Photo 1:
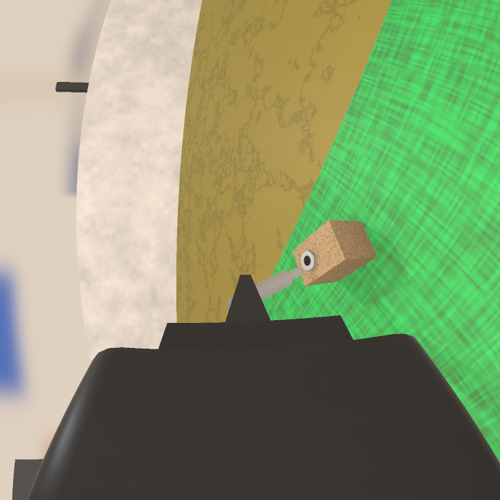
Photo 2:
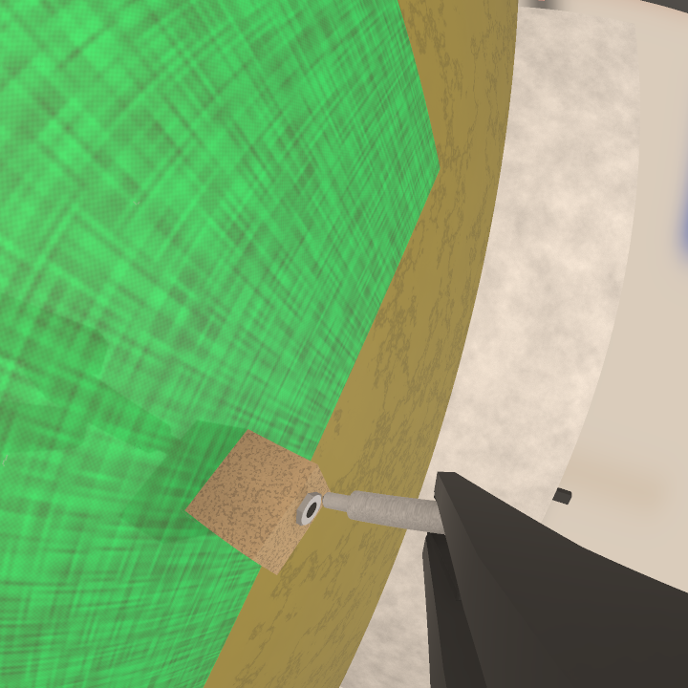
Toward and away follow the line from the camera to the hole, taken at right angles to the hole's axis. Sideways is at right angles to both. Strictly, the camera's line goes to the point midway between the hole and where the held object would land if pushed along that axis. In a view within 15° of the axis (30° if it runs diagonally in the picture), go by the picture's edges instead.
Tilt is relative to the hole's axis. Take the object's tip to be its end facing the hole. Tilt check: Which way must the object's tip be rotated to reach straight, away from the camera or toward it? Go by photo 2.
The tip must be rotated 13° toward the camera.
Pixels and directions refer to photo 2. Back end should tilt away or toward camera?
away
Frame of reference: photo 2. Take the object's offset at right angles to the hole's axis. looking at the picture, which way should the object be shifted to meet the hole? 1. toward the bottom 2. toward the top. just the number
1
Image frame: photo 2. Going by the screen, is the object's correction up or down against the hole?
The correction is down on the screen.
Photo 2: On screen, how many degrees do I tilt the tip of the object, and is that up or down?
13°, up
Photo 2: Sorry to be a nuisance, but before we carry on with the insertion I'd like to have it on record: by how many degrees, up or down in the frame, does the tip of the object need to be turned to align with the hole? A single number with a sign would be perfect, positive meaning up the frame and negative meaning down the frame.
+13°
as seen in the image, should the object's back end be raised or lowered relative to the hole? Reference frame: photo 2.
it should be lowered.
